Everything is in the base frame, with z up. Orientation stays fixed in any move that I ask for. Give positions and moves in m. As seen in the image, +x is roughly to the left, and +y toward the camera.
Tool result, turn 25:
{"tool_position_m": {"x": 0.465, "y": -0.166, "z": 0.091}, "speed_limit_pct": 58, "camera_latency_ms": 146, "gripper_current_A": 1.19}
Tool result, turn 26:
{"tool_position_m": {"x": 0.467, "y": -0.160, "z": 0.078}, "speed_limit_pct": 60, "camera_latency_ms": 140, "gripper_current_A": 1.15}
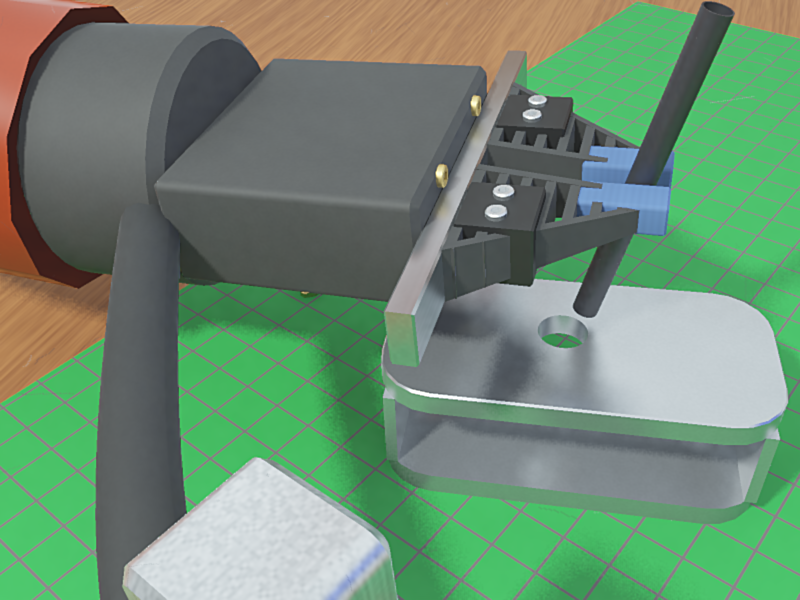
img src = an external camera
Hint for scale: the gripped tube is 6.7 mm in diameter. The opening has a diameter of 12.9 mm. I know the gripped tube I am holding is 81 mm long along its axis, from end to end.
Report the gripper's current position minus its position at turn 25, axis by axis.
{"x": 0.002, "y": 0.006, "z": -0.013}
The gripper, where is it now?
{"x": 0.467, "y": -0.160, "z": 0.078}
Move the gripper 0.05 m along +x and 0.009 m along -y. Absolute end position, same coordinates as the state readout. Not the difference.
{"x": 0.517, "y": -0.169, "z": 0.078}
